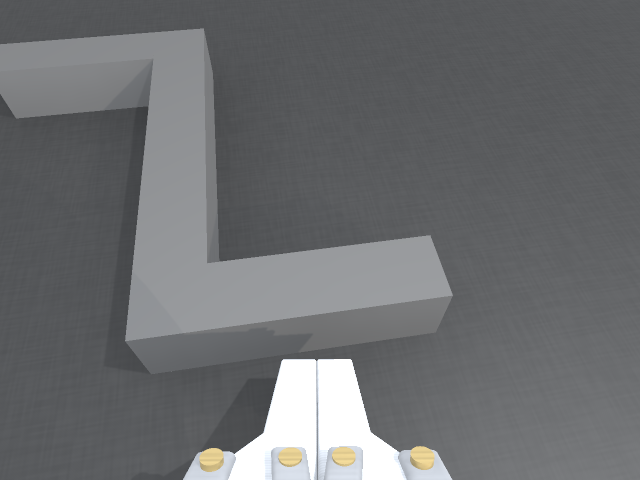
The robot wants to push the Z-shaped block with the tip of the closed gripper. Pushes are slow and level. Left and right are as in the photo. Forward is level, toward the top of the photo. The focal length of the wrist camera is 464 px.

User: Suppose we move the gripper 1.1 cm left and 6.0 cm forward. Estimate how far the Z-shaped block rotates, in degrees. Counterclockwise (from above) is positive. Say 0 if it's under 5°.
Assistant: 9

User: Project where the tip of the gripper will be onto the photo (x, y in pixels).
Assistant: [287, 224]

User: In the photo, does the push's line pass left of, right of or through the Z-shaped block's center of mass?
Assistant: Right of it
